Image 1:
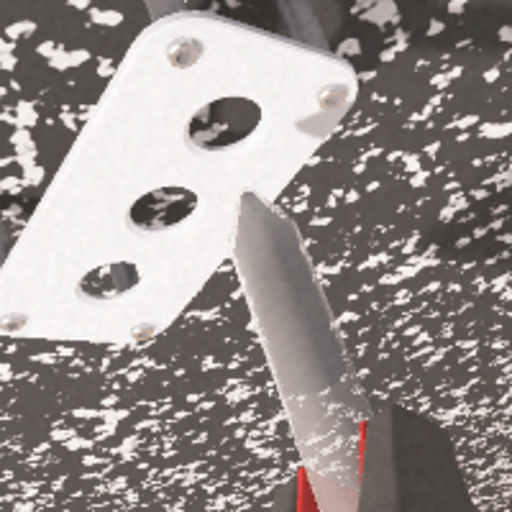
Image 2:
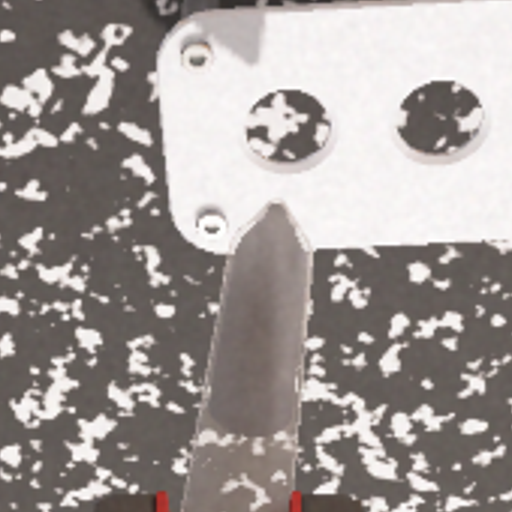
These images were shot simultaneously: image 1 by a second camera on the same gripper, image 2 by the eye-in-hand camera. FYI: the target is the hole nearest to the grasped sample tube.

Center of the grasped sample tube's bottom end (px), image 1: (246, 193)
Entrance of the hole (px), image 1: (227, 128)
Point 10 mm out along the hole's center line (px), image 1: (247, 183)
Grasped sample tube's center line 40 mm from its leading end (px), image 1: (333, 425)
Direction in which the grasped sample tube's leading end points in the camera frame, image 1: [-0.31, -0.82, 0.47]
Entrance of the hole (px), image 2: (288, 130)
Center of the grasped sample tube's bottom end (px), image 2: (277, 205)
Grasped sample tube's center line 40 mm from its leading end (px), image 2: (241, 473)
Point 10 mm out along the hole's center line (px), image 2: (291, 168)
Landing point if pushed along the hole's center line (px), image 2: (273, 150)
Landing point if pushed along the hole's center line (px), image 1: (218, 114)
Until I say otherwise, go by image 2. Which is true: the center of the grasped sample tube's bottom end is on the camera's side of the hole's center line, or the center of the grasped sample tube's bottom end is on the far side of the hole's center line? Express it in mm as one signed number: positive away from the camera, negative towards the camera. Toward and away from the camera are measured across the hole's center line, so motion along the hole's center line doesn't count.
2.8
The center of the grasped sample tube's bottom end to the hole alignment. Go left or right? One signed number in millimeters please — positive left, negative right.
-2.1
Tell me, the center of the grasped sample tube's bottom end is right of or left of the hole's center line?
Left
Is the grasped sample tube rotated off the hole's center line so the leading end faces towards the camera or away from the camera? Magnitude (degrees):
Towards, 6 degrees
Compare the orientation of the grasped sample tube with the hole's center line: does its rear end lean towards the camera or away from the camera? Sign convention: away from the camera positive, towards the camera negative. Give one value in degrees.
6
